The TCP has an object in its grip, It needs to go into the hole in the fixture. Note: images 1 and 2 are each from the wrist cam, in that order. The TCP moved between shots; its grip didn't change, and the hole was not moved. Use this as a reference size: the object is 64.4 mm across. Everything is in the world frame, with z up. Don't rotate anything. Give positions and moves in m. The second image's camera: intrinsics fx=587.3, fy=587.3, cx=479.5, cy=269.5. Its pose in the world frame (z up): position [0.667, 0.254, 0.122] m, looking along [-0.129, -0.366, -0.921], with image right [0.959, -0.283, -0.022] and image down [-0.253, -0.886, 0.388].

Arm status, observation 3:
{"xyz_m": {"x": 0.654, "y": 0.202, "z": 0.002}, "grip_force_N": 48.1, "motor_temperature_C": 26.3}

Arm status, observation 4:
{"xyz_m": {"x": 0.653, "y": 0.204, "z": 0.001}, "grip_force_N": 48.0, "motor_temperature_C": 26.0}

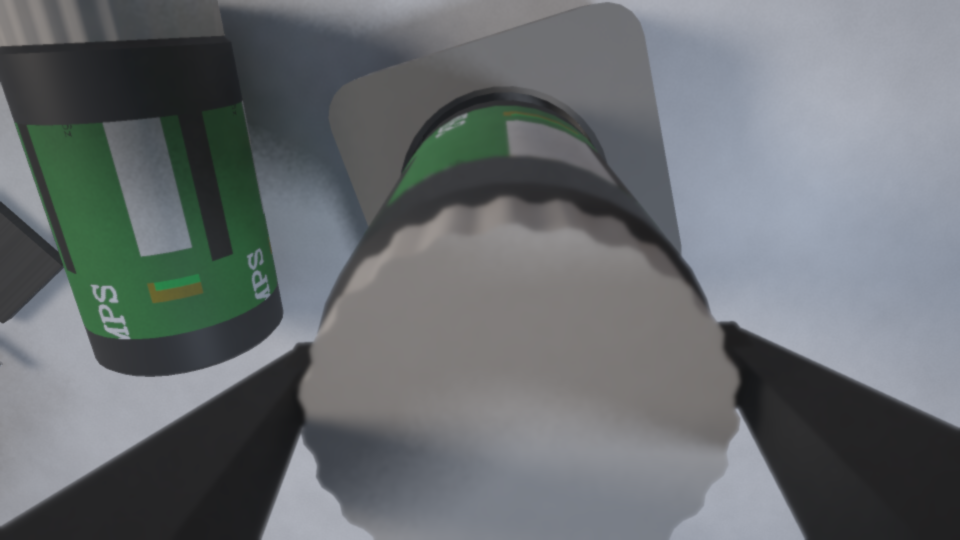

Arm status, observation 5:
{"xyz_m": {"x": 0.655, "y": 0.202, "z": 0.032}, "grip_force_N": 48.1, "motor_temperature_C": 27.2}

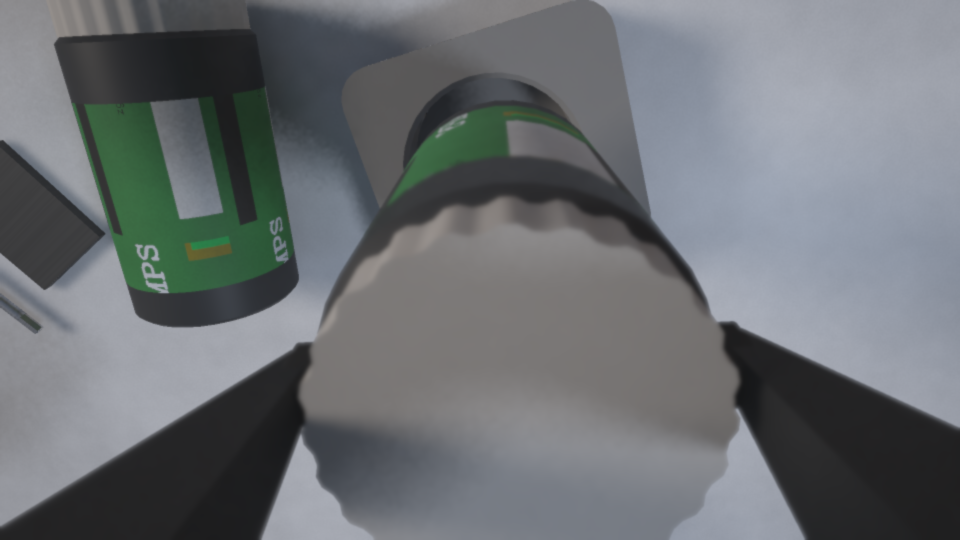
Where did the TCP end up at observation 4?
{"x": 0.653, "y": 0.204, "z": 0.001}

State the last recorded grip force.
48.1 N
